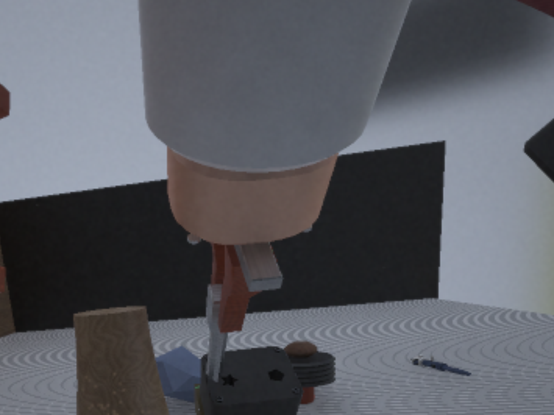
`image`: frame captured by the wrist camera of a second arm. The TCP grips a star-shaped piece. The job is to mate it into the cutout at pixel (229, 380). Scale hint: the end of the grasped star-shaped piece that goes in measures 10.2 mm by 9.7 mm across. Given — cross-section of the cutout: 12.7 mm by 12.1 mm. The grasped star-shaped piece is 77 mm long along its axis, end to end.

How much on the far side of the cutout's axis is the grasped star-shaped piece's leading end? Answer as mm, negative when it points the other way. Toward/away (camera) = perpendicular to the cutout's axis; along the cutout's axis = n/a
-4
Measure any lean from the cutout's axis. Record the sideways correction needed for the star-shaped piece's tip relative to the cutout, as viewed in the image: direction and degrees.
Right, 2°
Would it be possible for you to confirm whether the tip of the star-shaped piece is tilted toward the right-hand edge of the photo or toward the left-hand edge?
It is tilted toward the left-hand edge.
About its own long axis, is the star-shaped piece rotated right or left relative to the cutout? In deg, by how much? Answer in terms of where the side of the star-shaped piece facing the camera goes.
Unclear from this view: probably between 20° left and 14° right. A closer look or another angle would help.
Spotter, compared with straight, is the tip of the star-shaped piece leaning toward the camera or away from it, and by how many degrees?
Away from the camera, 10°
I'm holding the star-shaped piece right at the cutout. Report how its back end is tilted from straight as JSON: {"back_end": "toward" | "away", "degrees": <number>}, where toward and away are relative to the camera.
{"back_end": "toward", "degrees": 10}
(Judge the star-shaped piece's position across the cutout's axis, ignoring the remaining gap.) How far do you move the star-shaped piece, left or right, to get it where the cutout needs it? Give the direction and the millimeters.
10 mm right
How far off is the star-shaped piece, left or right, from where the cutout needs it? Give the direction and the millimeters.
10 mm left
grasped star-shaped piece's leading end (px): (213, 376)
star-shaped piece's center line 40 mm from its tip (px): (218, 338)
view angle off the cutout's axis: 43°
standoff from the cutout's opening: 7 mm
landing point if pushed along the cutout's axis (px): (213, 383)
